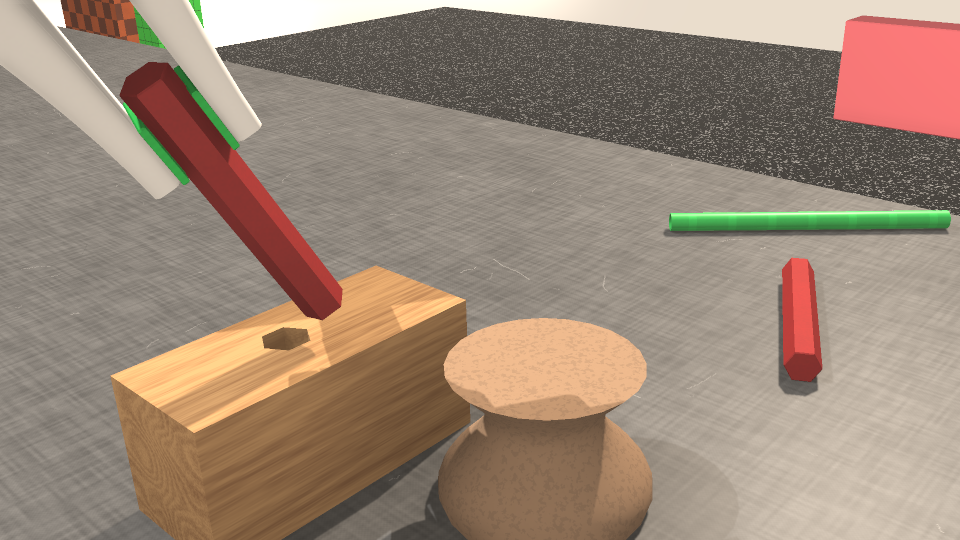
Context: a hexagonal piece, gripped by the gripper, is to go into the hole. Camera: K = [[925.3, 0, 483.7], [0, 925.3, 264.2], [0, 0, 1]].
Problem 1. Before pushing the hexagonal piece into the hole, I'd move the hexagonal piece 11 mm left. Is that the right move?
No. Swing the hexagonal piece's tail end 24° right and 20° farther from the camera, pivoting on its tip. Roll it 20° counterclockwise, as seen from its tail end. Then make that move, and guide it straight in.
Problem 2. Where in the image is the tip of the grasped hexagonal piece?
(325, 303)
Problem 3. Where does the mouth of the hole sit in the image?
(286, 338)
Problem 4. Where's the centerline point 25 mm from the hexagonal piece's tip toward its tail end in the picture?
(275, 242)
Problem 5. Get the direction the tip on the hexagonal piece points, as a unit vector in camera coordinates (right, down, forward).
[0.36, 0.62, 0.70]
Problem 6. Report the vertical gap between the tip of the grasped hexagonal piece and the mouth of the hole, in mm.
9
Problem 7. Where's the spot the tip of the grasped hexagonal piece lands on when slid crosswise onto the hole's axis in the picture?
(282, 308)
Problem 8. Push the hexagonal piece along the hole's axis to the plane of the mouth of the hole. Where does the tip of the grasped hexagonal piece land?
(328, 333)
